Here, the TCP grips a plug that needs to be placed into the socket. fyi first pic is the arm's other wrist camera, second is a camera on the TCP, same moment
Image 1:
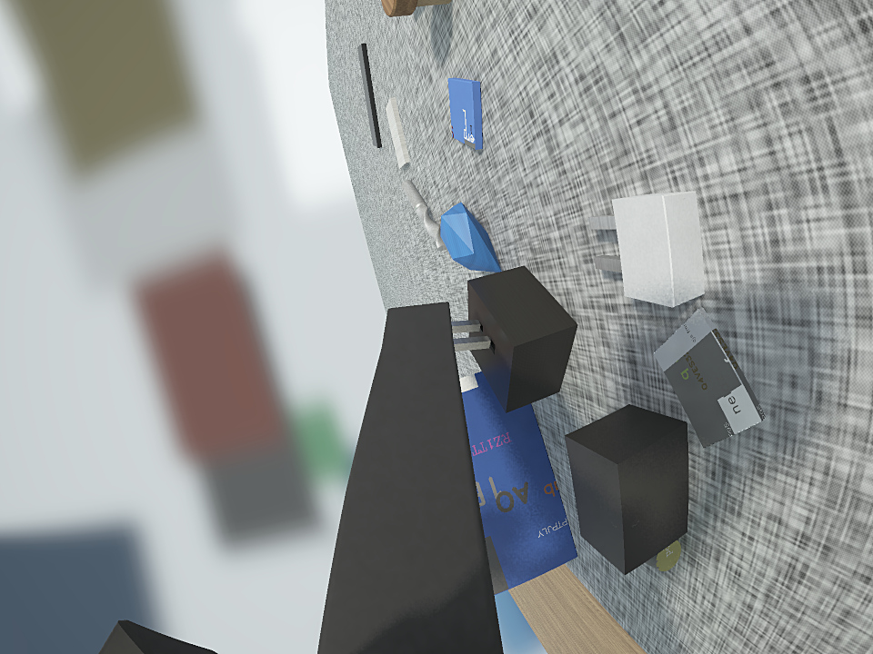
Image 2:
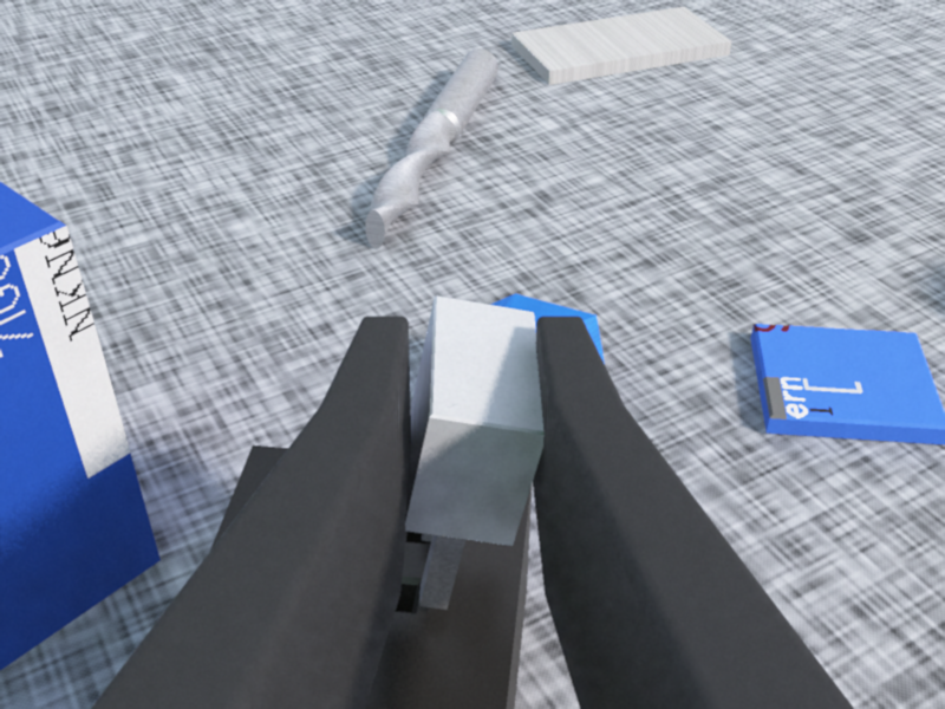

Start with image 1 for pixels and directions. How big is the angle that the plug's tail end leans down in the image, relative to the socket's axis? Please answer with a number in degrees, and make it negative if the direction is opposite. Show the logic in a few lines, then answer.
Tip at [483, 333]
10 mm back along its center line: [460, 335]
If it were straight, that would be at [461, 340]
The difference has a component of 5.0 px up in the image
At about 2.46 px/mm, that's 5.0 / 2.46 = 2.0 mm
Its tail end leans asin(2.0 / 10) = 12° that way, so its tip points down in the image
Final answer: -12

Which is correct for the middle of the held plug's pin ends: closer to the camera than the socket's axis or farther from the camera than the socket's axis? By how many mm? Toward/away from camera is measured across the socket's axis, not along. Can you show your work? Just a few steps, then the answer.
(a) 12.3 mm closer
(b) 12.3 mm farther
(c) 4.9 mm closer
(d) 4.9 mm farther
Image 1: tip at [483, 333], socket at [485, 336]
Image 2: tip at [434, 564], socket at [405, 559]
Let g be the gap along the axis, d the offset away from image 1's camera, and s the offset downward in image 1
s ≈ -1.3 mm
In image 1 it looks 0.6 mm out along the axis: 0.95 g + 0.31 d = 0.6
In image 2 it looks 3.9 mm across the axis (right is positive): -0.58 d - 0.81 s = 3.9
Solving: g = 2.2 mm, d = -4.9 mm
Final answer: c

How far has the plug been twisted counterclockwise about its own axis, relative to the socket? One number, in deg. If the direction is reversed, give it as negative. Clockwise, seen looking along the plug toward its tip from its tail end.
7

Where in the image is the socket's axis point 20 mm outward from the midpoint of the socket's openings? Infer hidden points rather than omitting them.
[441, 349]

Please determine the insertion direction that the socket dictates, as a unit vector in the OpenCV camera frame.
[0.94, -0.28, 0.20]

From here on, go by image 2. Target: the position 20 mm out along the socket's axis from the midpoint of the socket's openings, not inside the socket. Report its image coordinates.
[399, 456]

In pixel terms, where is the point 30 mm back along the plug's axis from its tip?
[479, 389]

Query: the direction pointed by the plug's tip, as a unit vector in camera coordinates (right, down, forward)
[-0.20, 0.81, 0.55]

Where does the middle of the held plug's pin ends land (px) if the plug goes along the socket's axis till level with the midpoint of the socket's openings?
[434, 574]

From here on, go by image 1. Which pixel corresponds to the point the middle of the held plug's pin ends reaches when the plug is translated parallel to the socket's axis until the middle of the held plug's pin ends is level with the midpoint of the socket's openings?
[488, 331]

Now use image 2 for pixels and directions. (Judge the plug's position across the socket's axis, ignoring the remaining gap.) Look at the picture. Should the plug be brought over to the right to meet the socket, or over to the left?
left

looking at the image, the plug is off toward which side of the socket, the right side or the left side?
the right side
